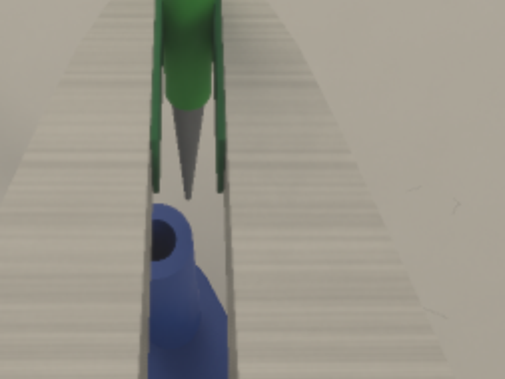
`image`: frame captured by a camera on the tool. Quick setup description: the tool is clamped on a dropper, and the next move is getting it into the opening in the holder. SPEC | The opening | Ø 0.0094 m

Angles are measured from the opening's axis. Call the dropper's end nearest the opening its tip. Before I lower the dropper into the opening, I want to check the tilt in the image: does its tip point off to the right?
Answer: No

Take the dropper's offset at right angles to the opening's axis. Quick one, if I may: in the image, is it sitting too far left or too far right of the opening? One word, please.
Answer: right

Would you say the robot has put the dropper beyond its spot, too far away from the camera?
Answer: Yes

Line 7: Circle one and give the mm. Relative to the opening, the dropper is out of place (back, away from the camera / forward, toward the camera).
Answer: Back, away from the camera, 8 mm

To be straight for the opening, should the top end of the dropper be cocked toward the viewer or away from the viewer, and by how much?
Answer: Toward the viewer, 6°
